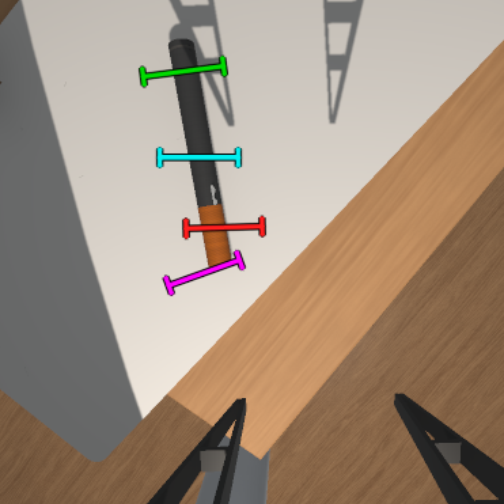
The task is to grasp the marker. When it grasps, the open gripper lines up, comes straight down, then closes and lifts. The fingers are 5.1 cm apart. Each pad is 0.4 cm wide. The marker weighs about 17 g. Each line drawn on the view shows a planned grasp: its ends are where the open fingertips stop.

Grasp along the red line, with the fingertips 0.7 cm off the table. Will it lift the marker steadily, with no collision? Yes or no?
Yes
